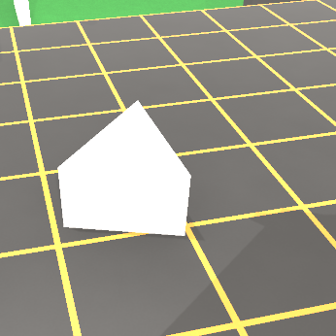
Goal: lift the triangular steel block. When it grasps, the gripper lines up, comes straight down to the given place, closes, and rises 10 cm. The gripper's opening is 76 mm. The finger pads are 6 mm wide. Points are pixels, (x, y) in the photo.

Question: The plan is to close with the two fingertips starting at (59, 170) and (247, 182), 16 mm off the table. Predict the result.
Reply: It's held firmly, and lifts cleanly.
